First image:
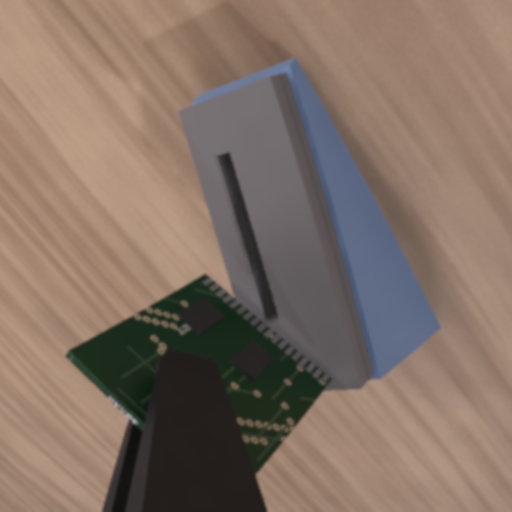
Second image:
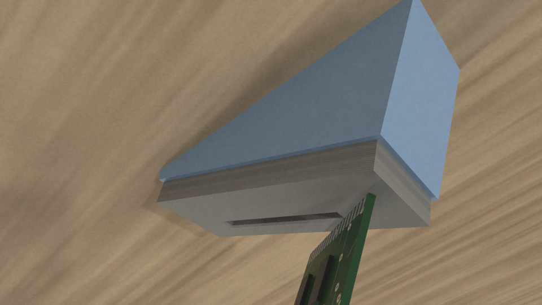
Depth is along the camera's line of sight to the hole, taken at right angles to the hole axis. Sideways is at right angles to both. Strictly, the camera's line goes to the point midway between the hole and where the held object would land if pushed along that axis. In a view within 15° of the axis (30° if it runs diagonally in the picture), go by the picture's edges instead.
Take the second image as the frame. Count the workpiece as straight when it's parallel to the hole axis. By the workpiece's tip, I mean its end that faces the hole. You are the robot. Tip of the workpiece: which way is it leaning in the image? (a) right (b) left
a
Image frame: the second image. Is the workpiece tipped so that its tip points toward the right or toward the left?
Its tip points toward the right.
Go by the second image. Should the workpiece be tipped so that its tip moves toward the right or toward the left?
Its tip should move toward the left.
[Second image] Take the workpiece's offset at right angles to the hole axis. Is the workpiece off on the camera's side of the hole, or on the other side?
the camera's side
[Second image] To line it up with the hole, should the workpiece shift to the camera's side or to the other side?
the other side
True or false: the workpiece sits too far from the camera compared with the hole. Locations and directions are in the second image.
False
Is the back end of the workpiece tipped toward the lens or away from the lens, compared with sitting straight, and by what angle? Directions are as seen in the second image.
Toward the lens, 8°
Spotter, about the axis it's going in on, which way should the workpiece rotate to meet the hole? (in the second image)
Clockwise
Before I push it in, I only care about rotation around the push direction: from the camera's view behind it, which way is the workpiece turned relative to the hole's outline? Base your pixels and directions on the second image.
Counterclockwise
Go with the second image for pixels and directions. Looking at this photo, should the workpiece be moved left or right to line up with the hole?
It should be moved left.
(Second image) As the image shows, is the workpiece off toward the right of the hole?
Yes
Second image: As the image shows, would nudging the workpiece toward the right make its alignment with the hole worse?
Yes
